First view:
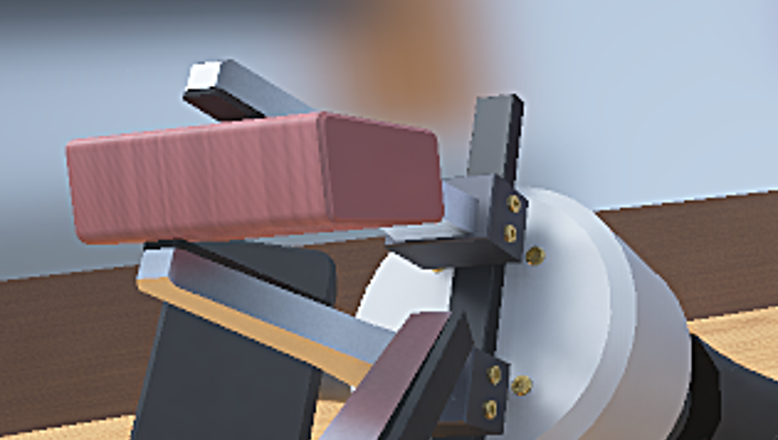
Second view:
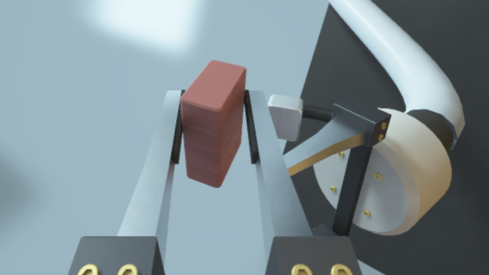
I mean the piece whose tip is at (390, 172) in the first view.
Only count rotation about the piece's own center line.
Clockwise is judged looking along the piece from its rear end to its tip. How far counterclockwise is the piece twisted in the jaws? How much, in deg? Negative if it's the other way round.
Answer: -23
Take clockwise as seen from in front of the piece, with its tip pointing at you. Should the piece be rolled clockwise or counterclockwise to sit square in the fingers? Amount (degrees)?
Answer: 23° clockwise
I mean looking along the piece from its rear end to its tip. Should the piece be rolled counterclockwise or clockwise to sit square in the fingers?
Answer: counterclockwise
